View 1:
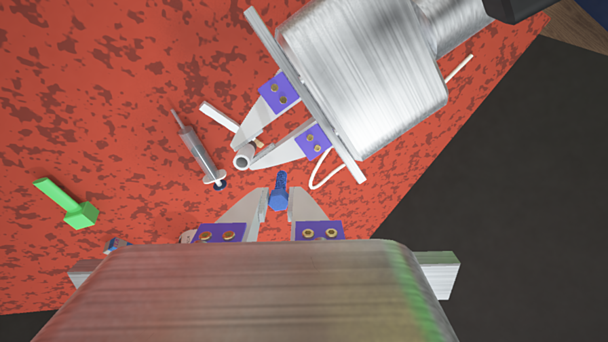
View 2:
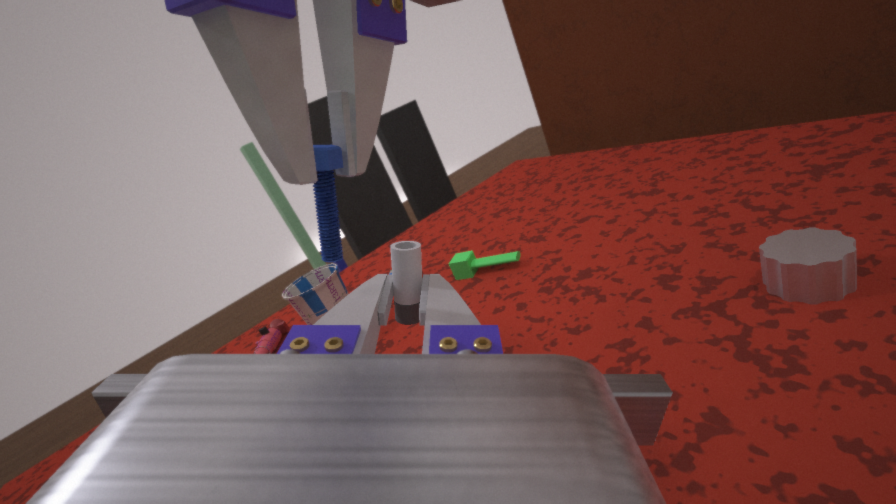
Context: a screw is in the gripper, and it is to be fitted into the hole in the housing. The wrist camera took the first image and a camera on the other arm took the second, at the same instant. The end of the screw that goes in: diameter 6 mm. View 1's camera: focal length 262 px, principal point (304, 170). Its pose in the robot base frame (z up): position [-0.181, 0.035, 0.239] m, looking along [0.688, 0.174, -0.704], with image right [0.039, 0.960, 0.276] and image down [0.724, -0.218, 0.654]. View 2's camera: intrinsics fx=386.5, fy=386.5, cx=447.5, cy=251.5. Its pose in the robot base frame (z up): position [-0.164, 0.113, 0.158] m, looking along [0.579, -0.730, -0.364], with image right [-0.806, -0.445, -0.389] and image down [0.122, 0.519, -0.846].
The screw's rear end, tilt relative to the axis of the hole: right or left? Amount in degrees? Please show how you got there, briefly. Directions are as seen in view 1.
Tip at (282, 174)
30 mm back along its center line: (278, 202)
If it were straight, that would be at (278, 203)
The difference has a component of 0.1 px right
At about 2.08 px/mm, that's 0.1 / 2.08 = 0.0 mm
Its rear end leans asin(0.0 / 30) = 0° that way
=> 0°
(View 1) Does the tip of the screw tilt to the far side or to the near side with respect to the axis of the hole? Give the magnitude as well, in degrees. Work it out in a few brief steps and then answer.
Tip at (282, 174)
30 mm back along its center line: (278, 202)
If it were straight, that would be at (278, 203)
The difference has a component of 0.8 px to the near side
At about 1.77 px/mm, that's 0.8 / 1.77 = 0.5 mm
Its rear end leans asin(0.5 / 30) = 1° that way, so its tip points to the far side
=> 1° to the far side
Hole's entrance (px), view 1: (241, 162)
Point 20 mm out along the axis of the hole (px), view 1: (233, 179)
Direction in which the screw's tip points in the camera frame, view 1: [-0.02, -0.43, 0.90]
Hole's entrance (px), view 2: (405, 245)
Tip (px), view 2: (332, 258)
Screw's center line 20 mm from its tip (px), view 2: (324, 187)
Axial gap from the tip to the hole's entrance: 1.3 mm
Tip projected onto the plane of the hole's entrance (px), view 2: (333, 262)
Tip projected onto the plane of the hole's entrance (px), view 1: (282, 173)
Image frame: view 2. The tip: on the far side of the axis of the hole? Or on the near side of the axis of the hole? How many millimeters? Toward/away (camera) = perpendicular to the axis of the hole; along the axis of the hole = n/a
10.5 mm to the near side
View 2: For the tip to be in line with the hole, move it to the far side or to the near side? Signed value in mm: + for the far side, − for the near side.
+10.5
